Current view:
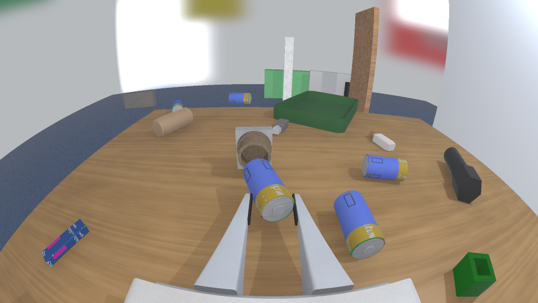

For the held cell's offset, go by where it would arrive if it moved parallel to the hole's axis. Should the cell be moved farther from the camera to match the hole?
No

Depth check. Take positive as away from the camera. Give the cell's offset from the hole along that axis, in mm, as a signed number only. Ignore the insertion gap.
+2.3

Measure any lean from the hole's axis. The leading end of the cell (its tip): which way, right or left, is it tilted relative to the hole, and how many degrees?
Left, 15°

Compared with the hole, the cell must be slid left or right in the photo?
Left
